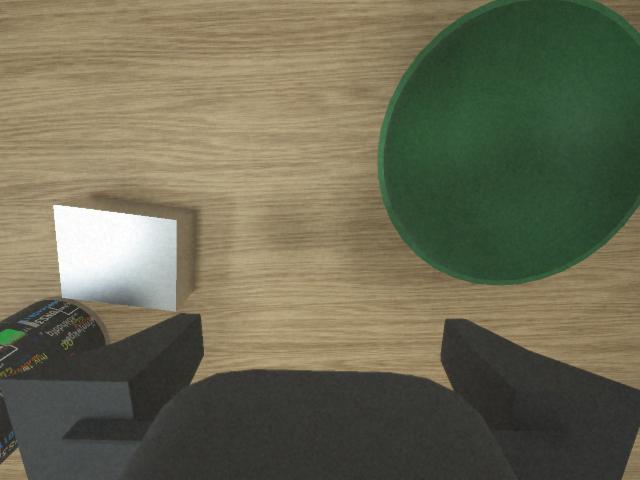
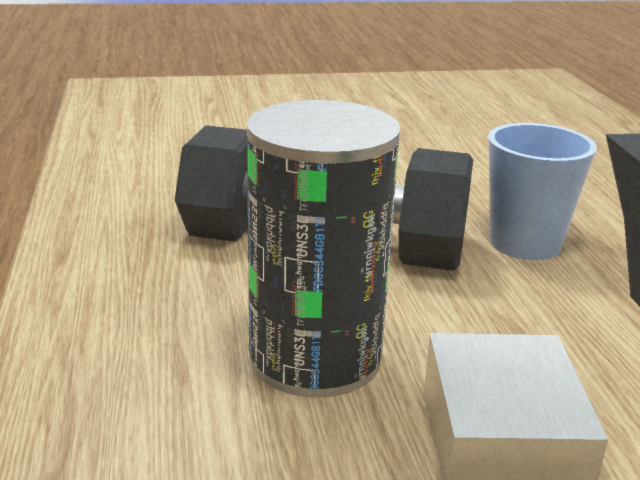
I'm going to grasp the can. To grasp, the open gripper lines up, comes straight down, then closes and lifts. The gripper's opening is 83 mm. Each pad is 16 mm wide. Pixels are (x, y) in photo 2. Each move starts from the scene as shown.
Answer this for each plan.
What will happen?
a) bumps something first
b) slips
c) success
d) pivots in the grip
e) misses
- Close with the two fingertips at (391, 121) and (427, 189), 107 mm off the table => b
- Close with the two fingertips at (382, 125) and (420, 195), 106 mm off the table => b
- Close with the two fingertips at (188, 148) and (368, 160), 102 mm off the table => a
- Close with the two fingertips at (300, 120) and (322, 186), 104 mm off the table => a
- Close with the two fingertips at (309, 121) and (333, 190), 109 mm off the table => c
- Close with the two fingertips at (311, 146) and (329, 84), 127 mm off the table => e
